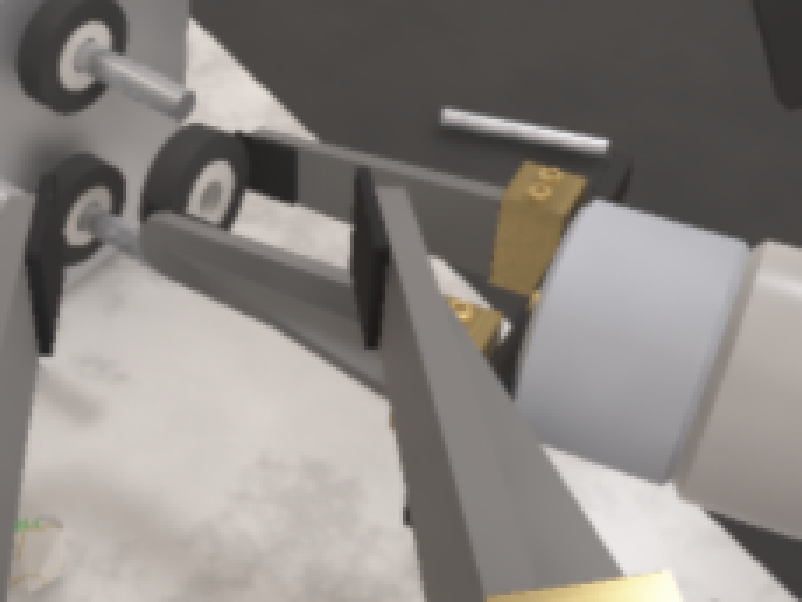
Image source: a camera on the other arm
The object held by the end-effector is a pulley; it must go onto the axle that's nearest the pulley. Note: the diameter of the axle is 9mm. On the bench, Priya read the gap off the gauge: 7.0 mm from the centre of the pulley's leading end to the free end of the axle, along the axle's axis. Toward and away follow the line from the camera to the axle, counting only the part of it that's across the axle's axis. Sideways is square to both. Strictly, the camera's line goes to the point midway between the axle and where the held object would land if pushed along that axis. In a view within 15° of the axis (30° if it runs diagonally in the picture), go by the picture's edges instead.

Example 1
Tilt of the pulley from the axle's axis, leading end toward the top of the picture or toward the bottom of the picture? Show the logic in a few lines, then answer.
Leading end at x=178, y=186
10 mm back along its center line: x=210, y=198
If it were straight, that would be at x=208, y=202
The difference has a component of 4.8 px toward the top of the picture
At about 3.84 px/mm, that's 4.8 / 3.84 = 1.2 mm
Its tail end leans asin(1.2 / 10) = 7° that way, so its leading end points toward the bottom of the picture
Answer: down
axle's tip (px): x=185, y=106
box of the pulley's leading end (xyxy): [136, 121, 216, 250]
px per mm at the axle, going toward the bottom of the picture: 3.8
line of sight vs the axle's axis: 60 degrees
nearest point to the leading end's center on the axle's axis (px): x=206, y=116
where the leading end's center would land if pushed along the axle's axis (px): x=158, y=175
